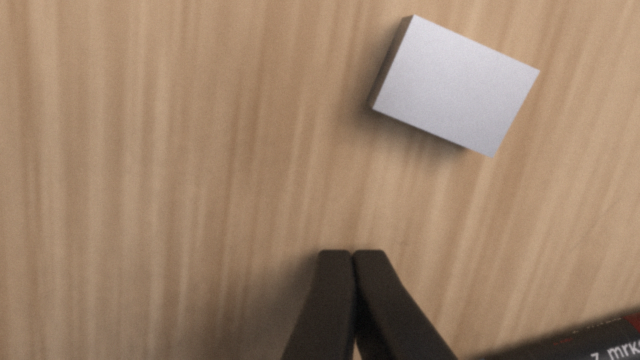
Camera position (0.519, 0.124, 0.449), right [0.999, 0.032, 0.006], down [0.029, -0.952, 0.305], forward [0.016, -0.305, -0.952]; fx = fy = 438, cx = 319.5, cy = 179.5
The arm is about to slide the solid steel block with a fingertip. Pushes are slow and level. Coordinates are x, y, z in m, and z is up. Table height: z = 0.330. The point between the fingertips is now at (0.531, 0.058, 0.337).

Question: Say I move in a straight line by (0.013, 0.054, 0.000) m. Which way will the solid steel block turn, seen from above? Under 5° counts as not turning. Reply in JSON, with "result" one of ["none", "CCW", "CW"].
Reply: {"result": "CW"}

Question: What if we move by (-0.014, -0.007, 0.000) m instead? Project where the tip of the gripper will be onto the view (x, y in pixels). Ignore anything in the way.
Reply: (301, 300)

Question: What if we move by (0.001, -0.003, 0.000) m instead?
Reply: (354, 291)

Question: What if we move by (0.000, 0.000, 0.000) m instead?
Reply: (351, 281)
